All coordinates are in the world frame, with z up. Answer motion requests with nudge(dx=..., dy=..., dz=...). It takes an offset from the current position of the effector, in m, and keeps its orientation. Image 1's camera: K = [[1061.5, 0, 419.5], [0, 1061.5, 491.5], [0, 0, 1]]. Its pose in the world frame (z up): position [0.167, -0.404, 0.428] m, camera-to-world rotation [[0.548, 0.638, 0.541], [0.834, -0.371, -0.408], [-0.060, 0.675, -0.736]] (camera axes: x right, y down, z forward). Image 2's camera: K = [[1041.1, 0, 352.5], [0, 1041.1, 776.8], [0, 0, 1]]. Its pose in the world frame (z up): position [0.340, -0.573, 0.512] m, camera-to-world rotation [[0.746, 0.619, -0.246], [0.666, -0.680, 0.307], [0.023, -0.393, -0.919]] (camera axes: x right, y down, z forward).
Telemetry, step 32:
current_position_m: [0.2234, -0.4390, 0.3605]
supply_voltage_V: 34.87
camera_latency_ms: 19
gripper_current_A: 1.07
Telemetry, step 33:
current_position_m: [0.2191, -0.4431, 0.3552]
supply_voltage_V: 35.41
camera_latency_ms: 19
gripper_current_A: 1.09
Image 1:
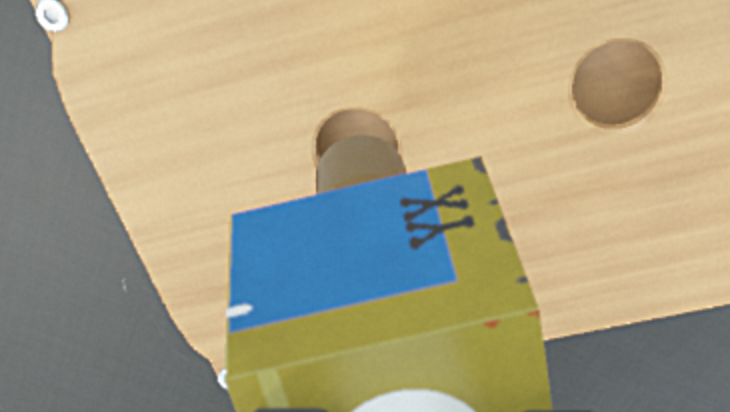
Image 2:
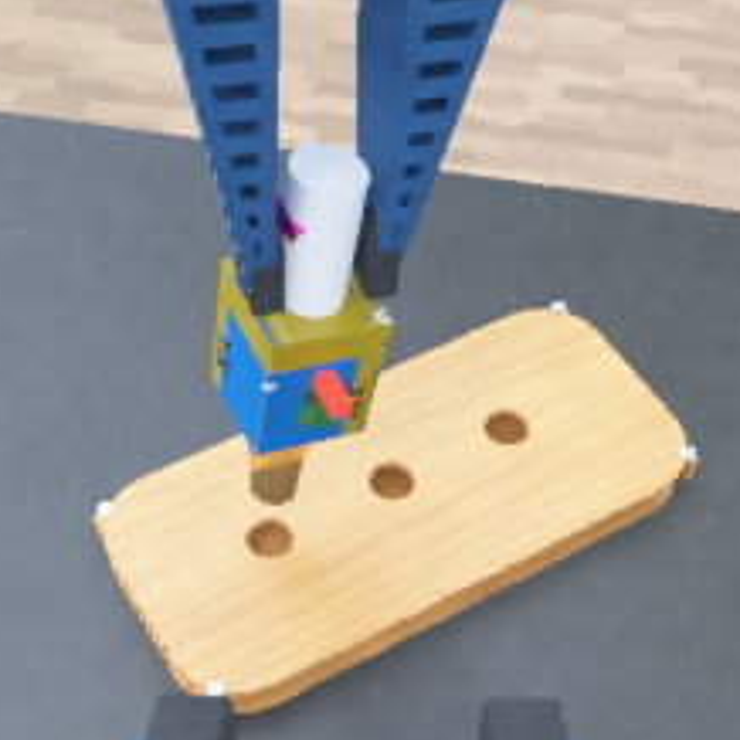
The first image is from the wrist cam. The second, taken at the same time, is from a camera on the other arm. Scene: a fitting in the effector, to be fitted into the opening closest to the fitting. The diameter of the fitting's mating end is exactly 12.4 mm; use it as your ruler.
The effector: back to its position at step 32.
nudge(dx=0.0043, dy=0.0041, dz=0.0053)
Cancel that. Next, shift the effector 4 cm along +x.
nudge(dx=0.0400, dy=0.0000, dz=0.0000)
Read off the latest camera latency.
19 ms
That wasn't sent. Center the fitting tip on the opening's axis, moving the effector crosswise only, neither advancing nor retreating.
nudge(dx=0.0018, dy=-0.0039, dz=0.0000)
